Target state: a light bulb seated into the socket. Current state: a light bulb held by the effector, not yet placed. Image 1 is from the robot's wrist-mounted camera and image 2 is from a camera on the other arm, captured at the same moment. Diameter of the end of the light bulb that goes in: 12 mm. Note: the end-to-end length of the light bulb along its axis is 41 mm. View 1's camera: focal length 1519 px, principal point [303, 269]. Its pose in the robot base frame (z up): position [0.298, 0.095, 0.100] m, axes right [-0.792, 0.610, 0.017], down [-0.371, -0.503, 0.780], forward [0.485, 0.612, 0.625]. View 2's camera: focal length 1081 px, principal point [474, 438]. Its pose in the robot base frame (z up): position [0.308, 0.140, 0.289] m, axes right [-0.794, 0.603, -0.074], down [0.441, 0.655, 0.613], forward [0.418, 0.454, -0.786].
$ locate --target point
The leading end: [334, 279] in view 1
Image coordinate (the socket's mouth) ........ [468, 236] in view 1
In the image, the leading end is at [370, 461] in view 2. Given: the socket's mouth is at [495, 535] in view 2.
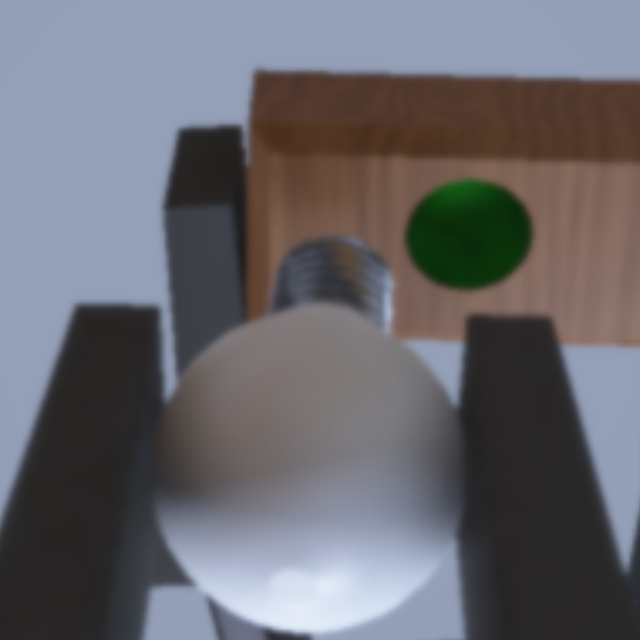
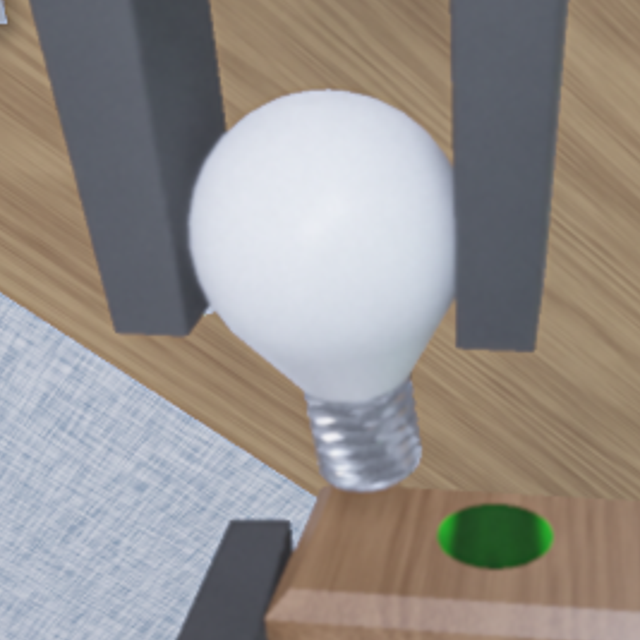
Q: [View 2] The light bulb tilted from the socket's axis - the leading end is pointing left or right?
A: Right
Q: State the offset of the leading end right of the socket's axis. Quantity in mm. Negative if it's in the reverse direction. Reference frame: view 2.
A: -14
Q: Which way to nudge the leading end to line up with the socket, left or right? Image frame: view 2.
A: Right
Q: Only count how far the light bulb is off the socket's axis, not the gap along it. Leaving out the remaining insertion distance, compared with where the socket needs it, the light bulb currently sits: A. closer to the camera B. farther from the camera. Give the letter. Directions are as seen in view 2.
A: B
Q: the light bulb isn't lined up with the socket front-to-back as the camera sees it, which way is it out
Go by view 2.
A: back, away from the camera
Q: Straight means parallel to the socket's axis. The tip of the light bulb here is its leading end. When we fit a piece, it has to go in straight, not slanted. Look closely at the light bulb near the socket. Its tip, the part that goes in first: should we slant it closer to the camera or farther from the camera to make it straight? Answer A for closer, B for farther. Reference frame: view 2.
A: A
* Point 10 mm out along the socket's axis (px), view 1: [476, 285]
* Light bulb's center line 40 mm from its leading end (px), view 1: [295, 576]
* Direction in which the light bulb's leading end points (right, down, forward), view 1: [0.09, -0.58, 0.81]
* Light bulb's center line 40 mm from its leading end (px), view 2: [310, 111]
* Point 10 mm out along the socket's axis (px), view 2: [495, 461]
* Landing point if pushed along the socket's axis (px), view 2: [374, 528]
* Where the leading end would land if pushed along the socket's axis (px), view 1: [334, 234]
